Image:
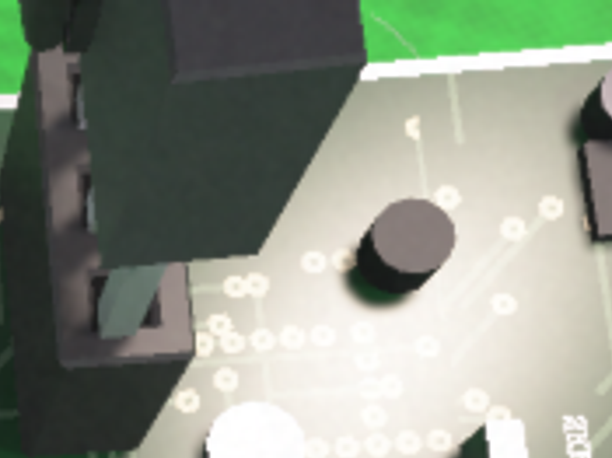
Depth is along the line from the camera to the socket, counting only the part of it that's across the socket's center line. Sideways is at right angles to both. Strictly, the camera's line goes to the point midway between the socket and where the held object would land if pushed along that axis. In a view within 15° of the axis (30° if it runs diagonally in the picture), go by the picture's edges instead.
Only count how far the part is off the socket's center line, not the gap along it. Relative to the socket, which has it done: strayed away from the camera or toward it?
toward
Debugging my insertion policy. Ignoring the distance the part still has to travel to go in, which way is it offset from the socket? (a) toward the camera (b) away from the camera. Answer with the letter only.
a
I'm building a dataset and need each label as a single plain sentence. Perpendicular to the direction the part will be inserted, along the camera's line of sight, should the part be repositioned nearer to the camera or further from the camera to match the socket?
It should be repositioned further from the camera.
